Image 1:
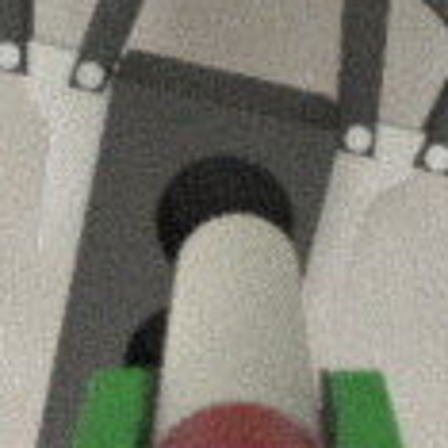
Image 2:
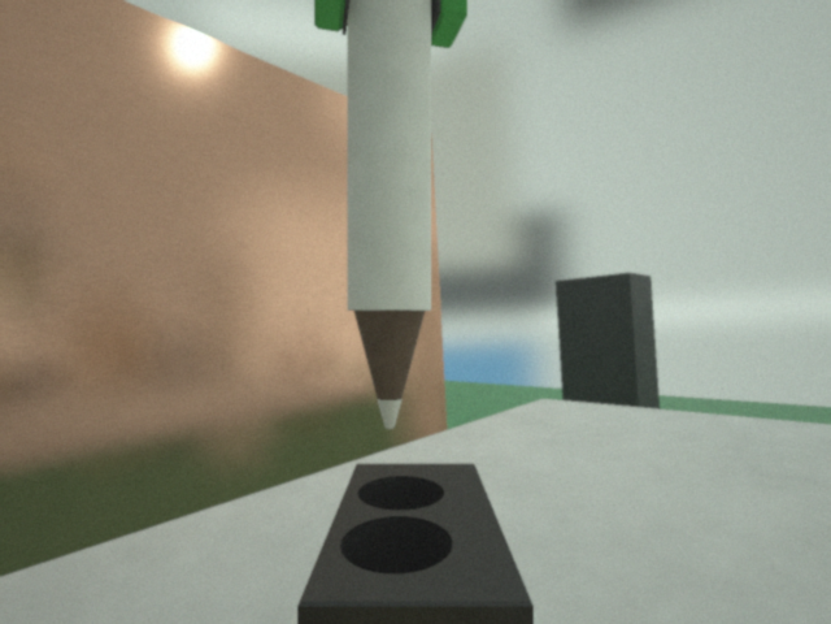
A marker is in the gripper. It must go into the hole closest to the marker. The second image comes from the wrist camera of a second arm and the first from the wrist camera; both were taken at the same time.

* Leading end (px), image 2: (389,427)
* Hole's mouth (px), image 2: (396,541)
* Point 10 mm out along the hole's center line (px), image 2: (396,494)
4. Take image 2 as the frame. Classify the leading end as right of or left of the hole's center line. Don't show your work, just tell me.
Left
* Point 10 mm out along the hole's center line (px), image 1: (224,237)
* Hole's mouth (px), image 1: (224,223)
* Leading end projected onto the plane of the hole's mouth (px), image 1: (238,198)
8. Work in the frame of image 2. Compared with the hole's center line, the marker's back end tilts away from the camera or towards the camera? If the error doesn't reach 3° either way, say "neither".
neither
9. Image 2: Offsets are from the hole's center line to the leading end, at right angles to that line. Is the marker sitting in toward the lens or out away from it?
in
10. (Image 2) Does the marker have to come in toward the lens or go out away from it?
out
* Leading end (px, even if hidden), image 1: (237,234)
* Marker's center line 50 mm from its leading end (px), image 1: (237,328)
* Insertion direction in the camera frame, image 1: [0.00, -0.31, 0.95]
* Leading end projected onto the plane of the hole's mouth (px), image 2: (389,553)
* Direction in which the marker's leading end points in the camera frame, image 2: [0.00, 1.00, -0.01]
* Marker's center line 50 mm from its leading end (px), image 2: (389,182)
